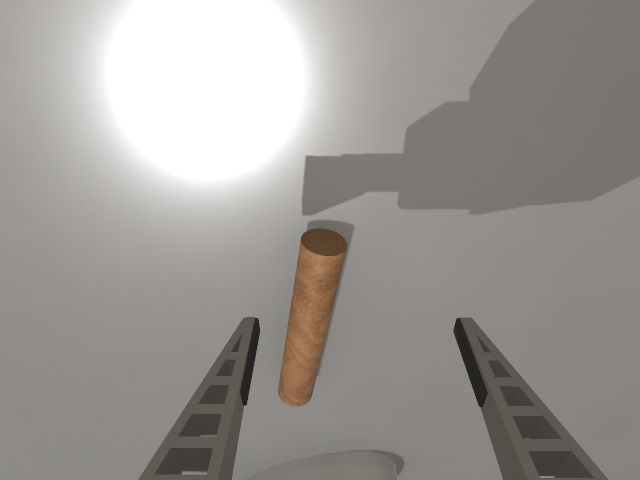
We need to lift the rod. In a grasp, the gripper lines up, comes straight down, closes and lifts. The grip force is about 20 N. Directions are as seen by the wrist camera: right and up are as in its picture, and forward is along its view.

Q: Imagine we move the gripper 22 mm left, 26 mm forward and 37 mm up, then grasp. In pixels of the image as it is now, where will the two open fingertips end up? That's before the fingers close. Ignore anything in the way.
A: (217, 223) and (381, 223)

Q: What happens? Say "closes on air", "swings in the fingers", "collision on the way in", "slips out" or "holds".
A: closes on air
